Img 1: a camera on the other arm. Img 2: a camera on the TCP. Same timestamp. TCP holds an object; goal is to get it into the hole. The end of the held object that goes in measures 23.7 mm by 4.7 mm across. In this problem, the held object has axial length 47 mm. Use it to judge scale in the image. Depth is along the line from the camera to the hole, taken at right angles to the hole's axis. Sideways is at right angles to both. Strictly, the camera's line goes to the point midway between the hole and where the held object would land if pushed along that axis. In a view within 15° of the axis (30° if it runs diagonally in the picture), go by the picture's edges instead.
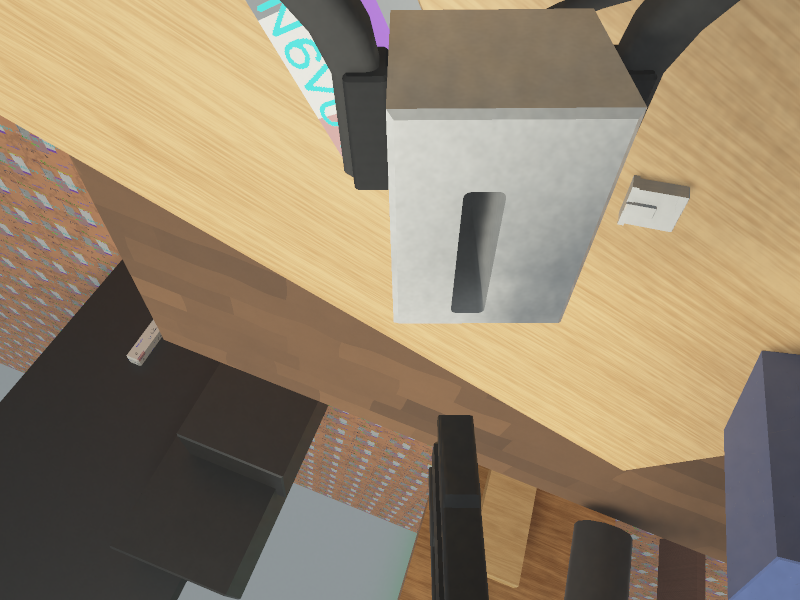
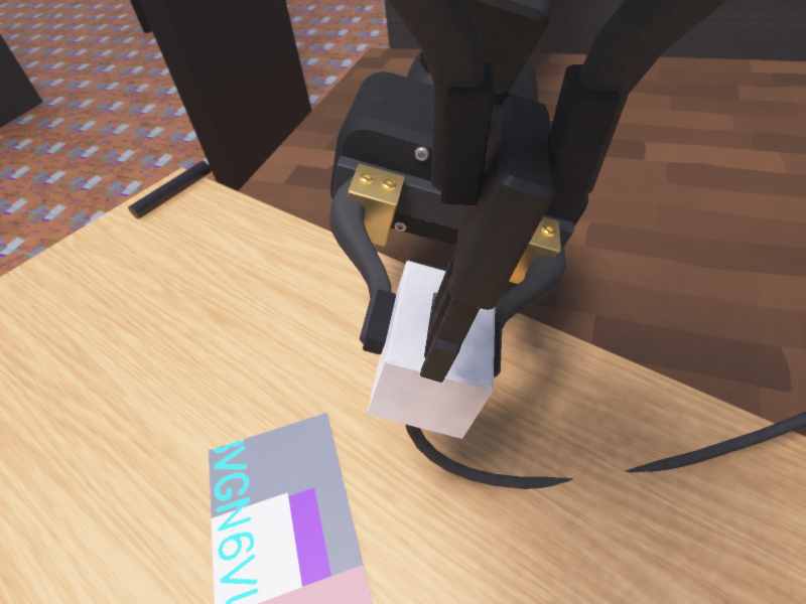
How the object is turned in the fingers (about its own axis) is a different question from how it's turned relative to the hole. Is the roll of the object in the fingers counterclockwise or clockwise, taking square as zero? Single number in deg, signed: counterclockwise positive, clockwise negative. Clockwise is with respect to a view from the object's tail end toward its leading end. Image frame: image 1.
-6
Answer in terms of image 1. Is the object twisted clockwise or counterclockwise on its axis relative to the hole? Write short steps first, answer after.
Across its leading end, its midline runs from [432, 446] to [464, 447]
Matched to the hole, that would run from [432, 446] to [464, 446]
So it's rolled about 2° clockwise
=> Clockwise
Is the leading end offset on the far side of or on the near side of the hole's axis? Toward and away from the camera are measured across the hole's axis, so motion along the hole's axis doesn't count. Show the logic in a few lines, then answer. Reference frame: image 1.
Image 1: leading end at [448, 446], hole at [475, 260]
Image 2: leading end at [438, 339], hole at [438, 325]
Let g be the gap along the axis, d the offset away from image 1's camera, and s the offset to the right in image 1
s ≈ -5.9 mm
In image 1 it looks 27.1 mm out along the axis: 0.74 g + 0.67 d + 0.04 s = 27.1
In image 2 it looks -2.6 mm out along the axis: 0.69 g - 0.68 d + 0.23 s = -2.6
Solving: g = 18.4 mm, d = 20.5 mm
=> Far side
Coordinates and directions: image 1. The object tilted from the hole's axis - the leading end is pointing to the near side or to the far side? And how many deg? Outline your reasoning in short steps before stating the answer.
If it were straight, the object would be seen about 68° from end-on
It's seen about 68° from end-on
Its tail end leans 68 - 68 = 0°
=> 0°
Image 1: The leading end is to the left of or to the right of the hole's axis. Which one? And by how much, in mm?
Left, 5.9 mm
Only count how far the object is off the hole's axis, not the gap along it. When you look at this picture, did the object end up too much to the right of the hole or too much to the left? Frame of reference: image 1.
left
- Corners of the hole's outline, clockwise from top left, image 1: [463, 192], [507, 191], [483, 312], [450, 312]
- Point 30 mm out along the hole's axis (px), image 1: [499, 476]
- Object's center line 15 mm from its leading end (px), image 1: [454, 556]
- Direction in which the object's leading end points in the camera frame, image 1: [0.01, -0.78, 0.62]
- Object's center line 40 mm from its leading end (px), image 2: [510, 176]
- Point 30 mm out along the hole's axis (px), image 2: [476, 239]
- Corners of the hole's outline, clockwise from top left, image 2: [433, 291], [451, 296], [444, 363], [423, 358]
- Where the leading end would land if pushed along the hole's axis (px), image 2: [416, 387]
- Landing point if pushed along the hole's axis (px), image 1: [442, 344]
